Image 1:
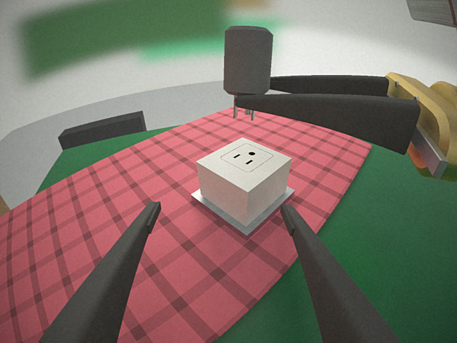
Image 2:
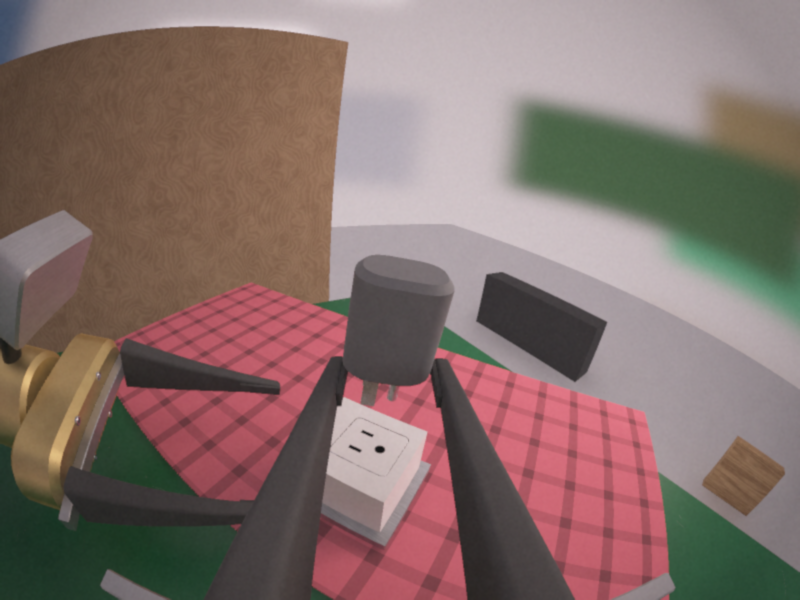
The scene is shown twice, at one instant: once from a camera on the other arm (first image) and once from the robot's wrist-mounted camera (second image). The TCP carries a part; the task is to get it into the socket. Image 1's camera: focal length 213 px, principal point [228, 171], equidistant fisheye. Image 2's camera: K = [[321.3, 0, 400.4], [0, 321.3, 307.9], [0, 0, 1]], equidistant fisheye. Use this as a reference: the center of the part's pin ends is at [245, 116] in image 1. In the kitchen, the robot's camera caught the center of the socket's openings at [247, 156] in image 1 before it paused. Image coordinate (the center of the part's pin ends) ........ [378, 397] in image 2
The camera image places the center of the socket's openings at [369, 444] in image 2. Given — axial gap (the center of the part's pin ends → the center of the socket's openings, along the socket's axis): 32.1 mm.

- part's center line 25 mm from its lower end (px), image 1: [247, 82]
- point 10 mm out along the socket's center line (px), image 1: [247, 145]
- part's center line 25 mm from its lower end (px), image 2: [388, 353]
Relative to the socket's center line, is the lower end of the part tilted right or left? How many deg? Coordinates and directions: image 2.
5.1° left
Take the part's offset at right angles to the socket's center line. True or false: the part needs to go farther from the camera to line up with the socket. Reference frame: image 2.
False
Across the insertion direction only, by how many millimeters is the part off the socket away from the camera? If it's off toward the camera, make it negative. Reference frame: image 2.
+2.4 mm
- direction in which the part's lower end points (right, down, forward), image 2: [-0.19, 0.88, 0.44]
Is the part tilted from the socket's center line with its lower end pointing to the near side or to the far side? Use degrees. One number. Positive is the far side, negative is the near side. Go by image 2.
1.4
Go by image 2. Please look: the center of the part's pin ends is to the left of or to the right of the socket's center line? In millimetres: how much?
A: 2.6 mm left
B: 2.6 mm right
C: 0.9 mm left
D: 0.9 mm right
B
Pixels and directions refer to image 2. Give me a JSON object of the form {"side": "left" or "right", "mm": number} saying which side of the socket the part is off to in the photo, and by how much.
{"side": "right", "mm": 2.6}
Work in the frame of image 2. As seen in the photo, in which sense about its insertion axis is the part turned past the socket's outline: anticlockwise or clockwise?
anticlockwise
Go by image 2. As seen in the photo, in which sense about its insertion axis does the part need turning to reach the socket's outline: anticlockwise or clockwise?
clockwise
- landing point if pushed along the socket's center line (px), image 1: [245, 154]
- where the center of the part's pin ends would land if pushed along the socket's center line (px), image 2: [375, 441]
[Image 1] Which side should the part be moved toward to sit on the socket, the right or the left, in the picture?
right
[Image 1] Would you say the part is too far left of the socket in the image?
Yes
